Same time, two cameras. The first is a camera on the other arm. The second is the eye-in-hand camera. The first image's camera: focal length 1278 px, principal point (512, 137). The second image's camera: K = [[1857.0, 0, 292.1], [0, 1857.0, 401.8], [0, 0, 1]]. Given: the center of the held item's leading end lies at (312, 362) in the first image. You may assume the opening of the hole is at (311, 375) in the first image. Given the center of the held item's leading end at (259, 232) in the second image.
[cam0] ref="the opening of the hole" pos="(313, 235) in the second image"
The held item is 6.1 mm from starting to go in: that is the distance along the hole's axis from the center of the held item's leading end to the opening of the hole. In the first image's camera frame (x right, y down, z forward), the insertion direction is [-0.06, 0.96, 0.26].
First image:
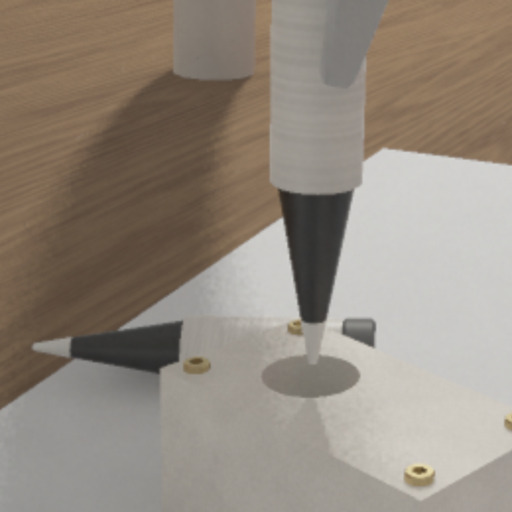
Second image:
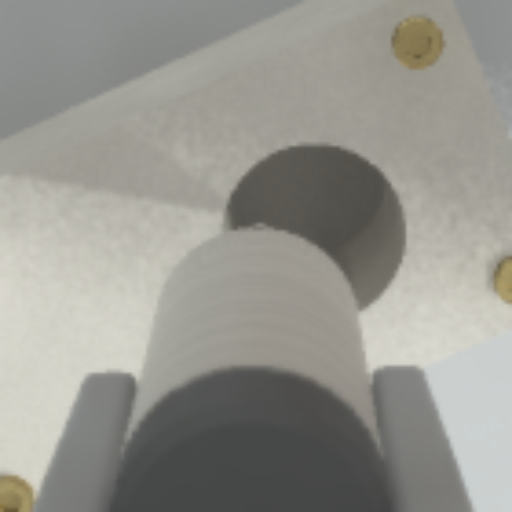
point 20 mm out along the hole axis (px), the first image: (312, 290)
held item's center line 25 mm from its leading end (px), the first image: (315, 252)
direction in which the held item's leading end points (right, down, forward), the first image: [-0.06, 0.96, 0.26]
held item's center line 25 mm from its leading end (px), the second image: (258, 286)
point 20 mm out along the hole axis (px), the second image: (318, 277)
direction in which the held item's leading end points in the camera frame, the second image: [-0.01, -0.30, 0.95]
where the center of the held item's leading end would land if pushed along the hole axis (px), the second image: (260, 220)
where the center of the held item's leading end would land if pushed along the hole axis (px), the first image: (312, 388)

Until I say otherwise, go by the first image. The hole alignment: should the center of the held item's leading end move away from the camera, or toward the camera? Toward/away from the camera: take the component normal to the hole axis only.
away

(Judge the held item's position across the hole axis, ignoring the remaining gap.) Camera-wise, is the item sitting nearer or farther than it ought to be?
nearer

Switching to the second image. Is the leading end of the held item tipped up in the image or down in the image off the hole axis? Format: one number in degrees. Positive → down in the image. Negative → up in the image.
0

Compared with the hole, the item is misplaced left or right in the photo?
Left
